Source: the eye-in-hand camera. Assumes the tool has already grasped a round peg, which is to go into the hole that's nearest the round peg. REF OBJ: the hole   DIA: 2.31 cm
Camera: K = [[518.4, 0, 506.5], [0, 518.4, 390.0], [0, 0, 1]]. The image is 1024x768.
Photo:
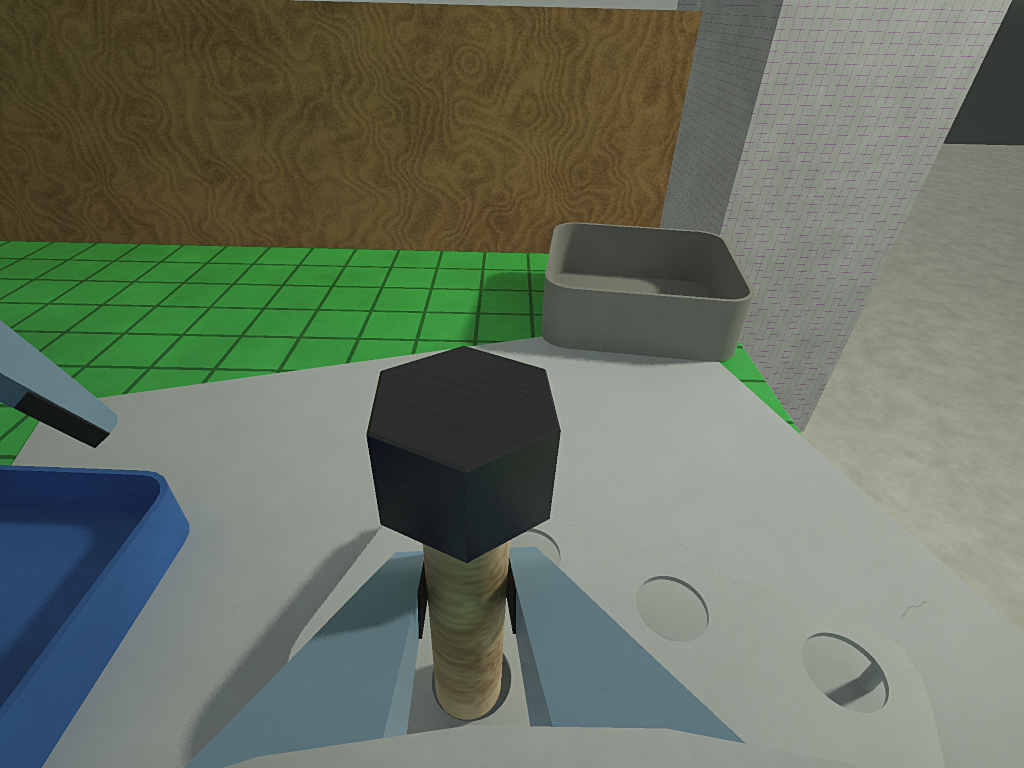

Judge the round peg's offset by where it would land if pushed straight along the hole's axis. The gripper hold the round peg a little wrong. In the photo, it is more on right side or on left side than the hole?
Left side

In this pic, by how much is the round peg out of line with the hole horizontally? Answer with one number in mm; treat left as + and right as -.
+1 mm

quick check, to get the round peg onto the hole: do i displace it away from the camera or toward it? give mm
away from the camera, 2 mm
